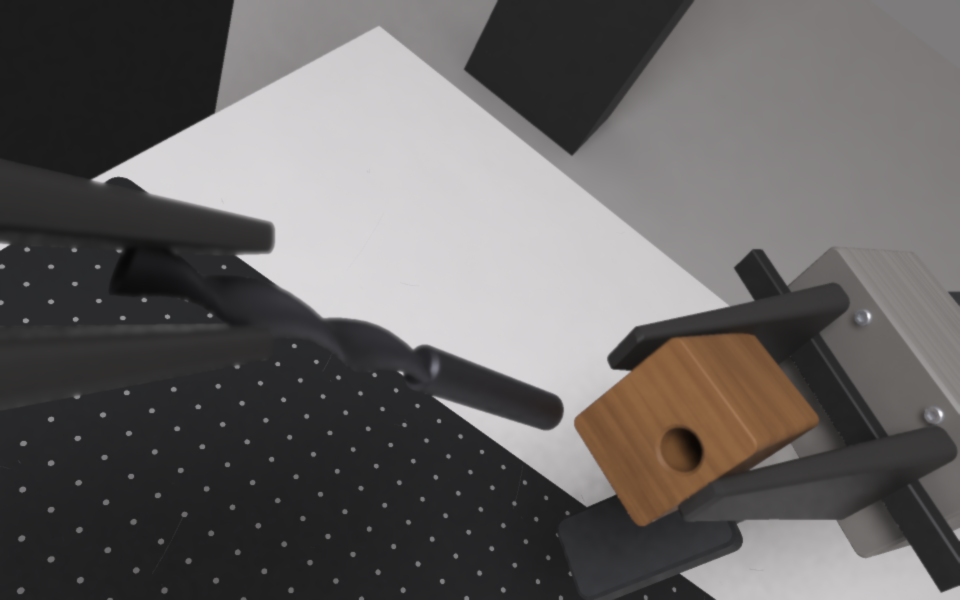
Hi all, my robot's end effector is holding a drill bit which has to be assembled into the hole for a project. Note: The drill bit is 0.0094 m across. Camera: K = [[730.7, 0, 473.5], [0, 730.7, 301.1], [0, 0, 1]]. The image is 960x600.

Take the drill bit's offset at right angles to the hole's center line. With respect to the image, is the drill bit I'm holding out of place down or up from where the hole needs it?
up
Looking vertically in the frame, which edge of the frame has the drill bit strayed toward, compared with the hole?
The top edge
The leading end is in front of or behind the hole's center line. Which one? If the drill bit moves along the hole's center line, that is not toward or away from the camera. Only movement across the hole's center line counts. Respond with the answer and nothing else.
behind
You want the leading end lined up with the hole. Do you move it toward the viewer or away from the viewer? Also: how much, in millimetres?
toward, 22.1 mm
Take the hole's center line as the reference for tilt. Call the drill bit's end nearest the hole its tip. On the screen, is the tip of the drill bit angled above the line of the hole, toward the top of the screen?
No
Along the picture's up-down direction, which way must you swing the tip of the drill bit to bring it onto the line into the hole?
Upward
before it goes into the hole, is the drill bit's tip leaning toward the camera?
no
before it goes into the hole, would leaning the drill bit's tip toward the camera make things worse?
no
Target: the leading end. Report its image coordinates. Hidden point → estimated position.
(549, 412)
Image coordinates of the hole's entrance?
(679, 450)
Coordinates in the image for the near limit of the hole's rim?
(699, 445)
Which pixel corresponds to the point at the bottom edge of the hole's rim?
(686, 472)
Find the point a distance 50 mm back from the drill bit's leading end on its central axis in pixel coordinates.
(416, 365)
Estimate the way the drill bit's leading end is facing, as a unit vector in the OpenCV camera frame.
[0.60, 0.30, 0.74]
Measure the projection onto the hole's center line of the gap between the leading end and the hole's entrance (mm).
17.0 mm
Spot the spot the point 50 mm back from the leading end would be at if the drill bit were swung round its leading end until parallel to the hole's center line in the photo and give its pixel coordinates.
(404, 440)
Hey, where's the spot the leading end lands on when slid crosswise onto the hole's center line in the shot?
(646, 461)
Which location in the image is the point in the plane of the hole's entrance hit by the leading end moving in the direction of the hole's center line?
(585, 405)
